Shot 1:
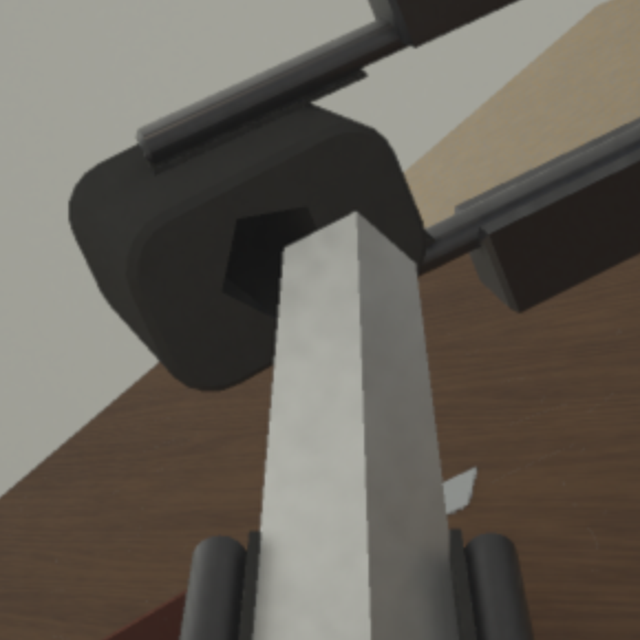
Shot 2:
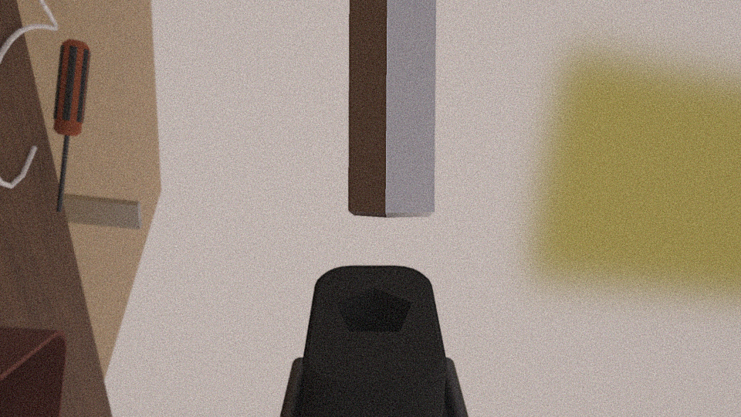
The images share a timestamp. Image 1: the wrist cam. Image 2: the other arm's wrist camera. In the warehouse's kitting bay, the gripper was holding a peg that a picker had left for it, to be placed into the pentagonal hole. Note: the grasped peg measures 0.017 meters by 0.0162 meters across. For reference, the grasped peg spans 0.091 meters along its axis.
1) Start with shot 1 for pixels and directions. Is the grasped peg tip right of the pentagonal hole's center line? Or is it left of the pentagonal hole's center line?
right
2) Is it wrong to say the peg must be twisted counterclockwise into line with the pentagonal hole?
Yes
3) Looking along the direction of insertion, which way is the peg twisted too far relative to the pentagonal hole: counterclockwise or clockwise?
counterclockwise
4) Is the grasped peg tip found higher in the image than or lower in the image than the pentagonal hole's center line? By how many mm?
higher, 4.3 mm
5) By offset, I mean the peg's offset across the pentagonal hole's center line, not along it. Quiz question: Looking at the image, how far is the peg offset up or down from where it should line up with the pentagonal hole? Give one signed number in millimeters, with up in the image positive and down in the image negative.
+4.3 mm
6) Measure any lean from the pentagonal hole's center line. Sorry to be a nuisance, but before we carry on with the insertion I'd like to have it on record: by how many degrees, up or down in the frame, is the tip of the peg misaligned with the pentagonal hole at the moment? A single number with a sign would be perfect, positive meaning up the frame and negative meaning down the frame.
+8°
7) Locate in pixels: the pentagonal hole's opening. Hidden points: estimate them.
[277, 262]
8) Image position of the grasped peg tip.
[347, 272]
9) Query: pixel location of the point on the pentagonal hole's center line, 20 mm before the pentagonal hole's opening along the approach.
[326, 296]
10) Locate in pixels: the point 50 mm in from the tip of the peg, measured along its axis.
[350, 473]
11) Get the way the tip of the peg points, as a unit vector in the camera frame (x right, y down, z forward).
[-0.02, -0.27, 0.96]
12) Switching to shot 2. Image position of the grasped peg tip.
[392, 215]
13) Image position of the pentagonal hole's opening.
[374, 310]
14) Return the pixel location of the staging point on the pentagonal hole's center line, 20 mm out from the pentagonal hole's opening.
[374, 231]
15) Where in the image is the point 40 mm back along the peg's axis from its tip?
[394, 13]
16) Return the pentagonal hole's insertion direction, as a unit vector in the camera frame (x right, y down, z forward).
[0.00, 0.91, 0.41]
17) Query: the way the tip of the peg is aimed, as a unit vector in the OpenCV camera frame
[-0.01, 1.00, 0.03]
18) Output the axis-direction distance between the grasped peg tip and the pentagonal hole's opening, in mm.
24.9 mm
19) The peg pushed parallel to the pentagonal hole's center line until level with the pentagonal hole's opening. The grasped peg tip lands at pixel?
[390, 317]
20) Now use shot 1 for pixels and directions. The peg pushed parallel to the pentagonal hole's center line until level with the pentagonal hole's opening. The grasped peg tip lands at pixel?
[283, 232]
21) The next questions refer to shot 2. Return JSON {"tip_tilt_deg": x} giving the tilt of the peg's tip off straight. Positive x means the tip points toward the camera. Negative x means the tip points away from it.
{"tip_tilt_deg": 23}
